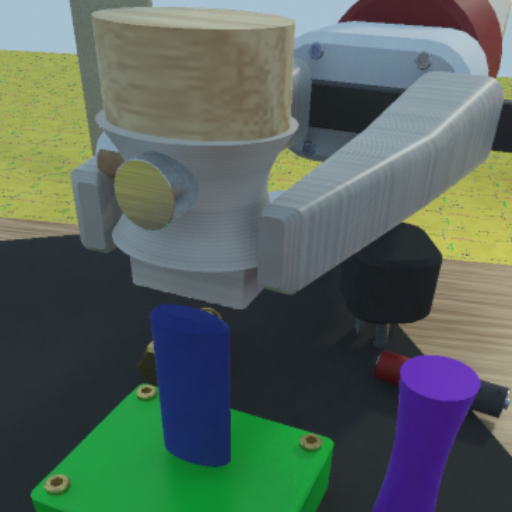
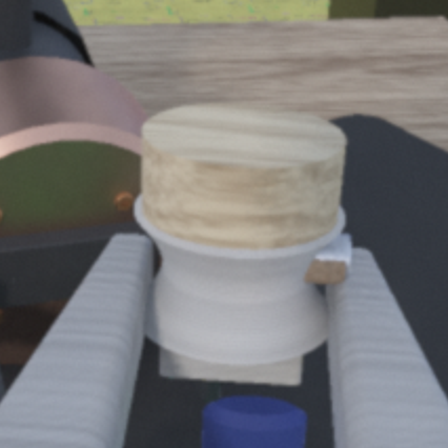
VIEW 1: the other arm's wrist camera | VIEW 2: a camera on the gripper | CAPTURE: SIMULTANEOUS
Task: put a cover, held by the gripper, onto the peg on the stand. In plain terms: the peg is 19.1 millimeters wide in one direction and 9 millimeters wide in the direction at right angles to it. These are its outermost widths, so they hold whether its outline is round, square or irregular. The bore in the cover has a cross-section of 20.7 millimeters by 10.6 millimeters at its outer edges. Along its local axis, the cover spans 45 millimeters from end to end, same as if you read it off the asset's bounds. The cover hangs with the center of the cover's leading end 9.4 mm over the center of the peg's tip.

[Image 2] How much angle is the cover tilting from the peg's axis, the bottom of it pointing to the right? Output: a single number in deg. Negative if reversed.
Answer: 0

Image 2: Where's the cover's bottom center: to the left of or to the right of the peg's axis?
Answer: left

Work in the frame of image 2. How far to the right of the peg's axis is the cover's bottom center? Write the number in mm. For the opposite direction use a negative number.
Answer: -5

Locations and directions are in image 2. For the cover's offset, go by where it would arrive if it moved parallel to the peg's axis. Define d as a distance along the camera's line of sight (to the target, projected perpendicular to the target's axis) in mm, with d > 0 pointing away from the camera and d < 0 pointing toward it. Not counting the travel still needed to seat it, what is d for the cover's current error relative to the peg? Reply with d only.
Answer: 2

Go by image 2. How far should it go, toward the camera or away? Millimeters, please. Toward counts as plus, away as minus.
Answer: +2 mm

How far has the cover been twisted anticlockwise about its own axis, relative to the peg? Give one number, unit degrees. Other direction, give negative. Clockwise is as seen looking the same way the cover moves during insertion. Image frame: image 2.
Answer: 0
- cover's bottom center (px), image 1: (203, 281)
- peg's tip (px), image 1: (188, 312)
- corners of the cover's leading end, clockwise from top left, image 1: (131, 284), (168, 256), (273, 279), (243, 311)
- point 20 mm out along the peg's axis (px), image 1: (183, 222)
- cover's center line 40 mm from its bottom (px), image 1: (193, 51)
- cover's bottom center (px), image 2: (231, 355)
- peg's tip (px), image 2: (255, 405)
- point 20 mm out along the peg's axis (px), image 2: (262, 315)
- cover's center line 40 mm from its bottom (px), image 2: (242, 158)
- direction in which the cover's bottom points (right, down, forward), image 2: [-0.04, 0.90, 0.44]
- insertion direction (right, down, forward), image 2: [-0.04, 0.90, 0.44]
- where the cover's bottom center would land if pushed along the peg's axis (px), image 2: (229, 396)
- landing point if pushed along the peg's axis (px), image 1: (204, 322)

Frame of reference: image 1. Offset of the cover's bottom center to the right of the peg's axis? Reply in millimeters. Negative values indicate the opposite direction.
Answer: 3

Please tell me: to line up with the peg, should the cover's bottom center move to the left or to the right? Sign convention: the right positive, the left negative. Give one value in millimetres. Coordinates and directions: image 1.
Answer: -3

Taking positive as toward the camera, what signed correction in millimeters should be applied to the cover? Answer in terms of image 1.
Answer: -4 mm

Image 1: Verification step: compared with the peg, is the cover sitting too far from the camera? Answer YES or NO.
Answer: NO
